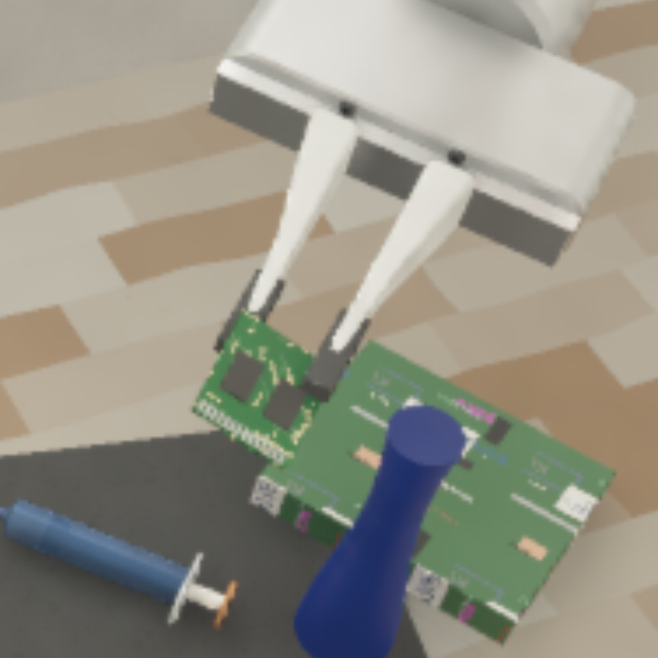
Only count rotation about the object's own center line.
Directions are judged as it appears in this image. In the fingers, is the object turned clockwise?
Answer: yes

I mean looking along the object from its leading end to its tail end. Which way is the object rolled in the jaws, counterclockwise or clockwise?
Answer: clockwise

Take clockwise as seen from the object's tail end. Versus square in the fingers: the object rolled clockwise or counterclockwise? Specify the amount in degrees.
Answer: counterclockwise, 17°

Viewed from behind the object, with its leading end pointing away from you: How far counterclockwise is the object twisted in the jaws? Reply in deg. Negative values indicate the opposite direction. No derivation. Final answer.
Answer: +17
